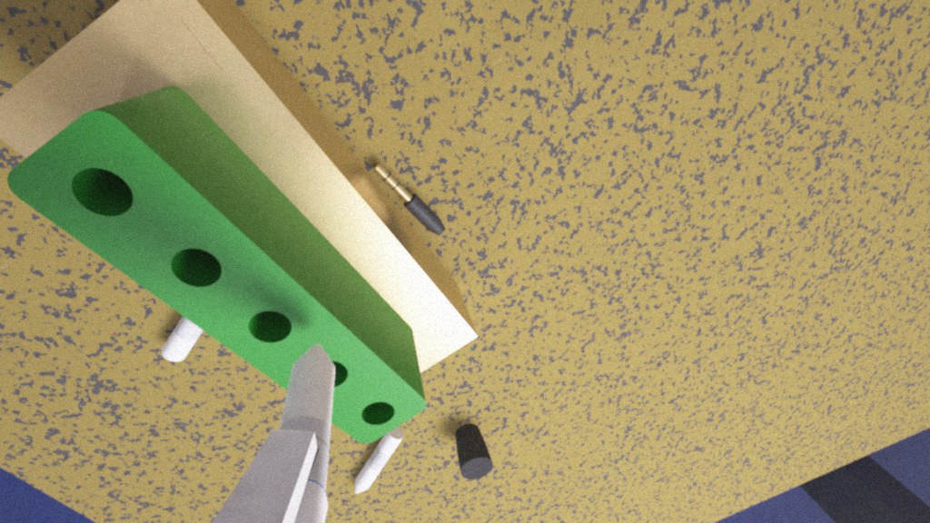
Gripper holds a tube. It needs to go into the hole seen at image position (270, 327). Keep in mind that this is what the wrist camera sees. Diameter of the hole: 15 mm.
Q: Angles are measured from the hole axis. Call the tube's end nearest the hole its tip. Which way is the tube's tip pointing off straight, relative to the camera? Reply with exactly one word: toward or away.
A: away
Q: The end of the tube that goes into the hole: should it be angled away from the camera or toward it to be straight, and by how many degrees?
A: Toward the camera, 2°
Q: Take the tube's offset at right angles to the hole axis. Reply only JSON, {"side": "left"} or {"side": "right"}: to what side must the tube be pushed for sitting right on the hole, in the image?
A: {"side": "left"}
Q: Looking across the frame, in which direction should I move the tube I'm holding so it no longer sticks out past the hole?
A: To the left.
